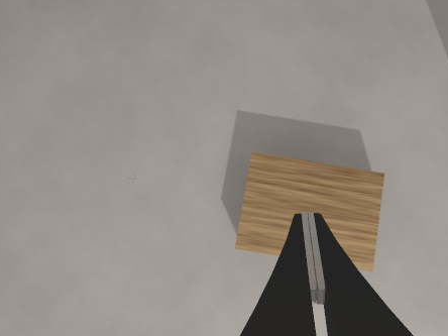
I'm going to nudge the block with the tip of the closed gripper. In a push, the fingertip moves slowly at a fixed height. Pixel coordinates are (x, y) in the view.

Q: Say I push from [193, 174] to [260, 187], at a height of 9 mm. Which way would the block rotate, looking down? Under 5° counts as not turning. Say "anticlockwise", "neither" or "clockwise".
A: neither
